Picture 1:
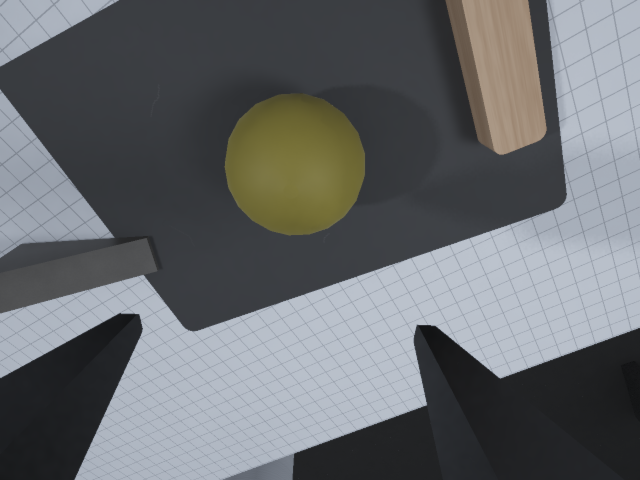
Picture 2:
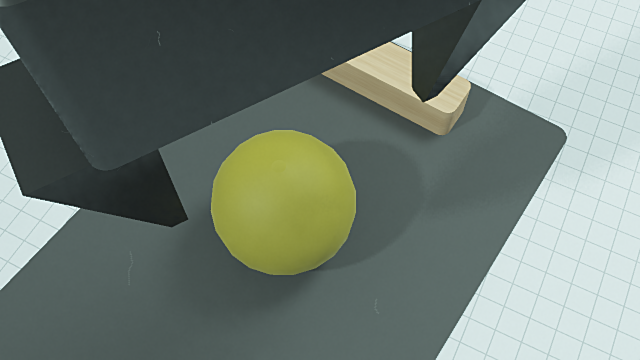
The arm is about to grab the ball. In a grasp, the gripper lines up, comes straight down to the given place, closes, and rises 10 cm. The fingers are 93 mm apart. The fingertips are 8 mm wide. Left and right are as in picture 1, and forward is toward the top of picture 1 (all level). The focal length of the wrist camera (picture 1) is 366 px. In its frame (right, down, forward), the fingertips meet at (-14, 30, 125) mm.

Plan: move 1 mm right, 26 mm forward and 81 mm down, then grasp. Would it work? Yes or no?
Yes

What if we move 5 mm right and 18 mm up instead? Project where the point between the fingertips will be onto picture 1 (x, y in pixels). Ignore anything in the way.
(288, 367)

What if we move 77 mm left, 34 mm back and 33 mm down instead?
(123, 334)
